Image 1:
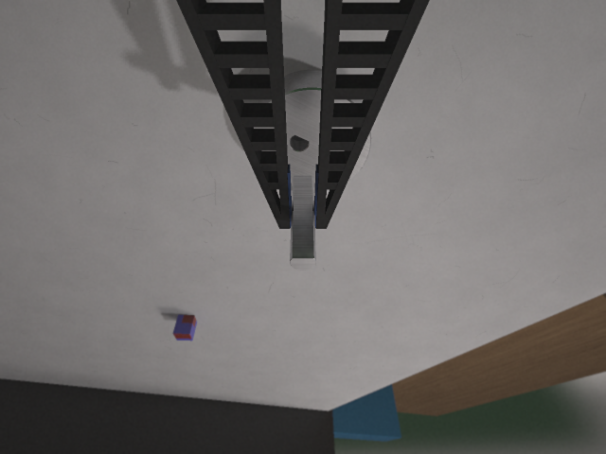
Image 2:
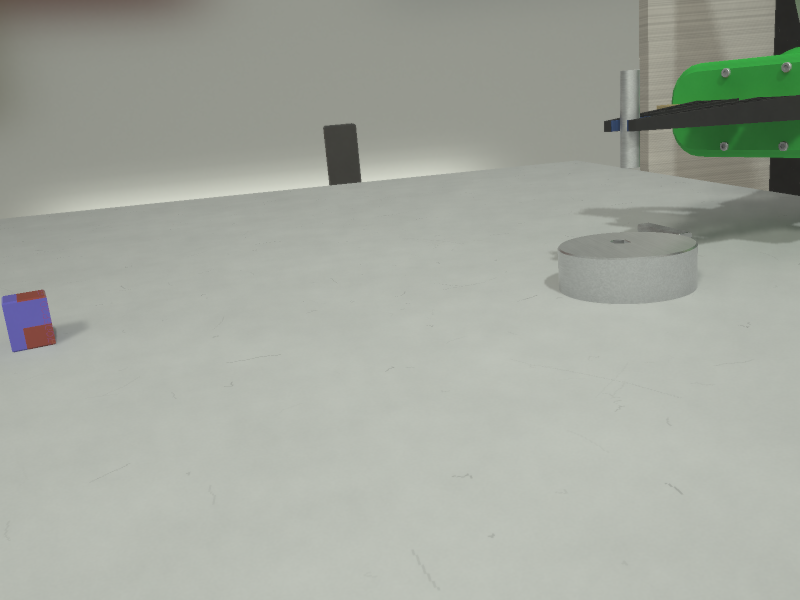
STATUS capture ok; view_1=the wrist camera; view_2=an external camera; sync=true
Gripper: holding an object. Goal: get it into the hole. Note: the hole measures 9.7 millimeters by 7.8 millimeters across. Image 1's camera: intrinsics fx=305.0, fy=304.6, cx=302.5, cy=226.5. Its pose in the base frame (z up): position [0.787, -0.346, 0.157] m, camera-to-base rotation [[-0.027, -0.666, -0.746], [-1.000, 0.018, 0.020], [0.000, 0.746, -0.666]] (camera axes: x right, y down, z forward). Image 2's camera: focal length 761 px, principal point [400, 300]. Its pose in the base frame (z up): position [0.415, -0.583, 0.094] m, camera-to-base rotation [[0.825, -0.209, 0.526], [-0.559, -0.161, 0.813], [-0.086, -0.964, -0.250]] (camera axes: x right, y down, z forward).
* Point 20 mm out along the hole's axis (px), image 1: [298, 167]
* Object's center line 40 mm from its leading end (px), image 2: [630, 78]
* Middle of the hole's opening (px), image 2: [621, 241]
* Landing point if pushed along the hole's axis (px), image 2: [630, 240]
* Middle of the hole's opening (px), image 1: [299, 143]
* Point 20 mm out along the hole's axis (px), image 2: [620, 199]
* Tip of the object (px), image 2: [630, 167]
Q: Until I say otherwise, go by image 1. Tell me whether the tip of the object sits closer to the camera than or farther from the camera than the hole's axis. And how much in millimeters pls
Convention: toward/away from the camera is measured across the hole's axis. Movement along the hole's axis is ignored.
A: Closer, 4.4 mm
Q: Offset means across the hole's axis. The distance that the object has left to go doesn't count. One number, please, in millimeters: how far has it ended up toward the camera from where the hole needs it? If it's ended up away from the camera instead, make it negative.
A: +4.4 mm
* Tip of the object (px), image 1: [302, 179]
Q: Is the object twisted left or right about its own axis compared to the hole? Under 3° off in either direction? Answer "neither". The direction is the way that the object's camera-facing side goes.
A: Left
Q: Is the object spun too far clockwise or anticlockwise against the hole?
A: anticlockwise
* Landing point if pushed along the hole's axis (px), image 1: [302, 135]
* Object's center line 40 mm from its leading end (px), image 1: [303, 254]
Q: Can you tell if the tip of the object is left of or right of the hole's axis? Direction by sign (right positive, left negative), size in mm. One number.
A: 1.9
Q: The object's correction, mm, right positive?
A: -1.9 mm
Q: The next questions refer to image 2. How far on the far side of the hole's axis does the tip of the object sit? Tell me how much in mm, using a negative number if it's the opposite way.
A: 2.0
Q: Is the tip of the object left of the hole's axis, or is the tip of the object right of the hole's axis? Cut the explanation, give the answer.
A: Right
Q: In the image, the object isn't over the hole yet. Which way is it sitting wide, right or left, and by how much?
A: Right, 4.4 mm
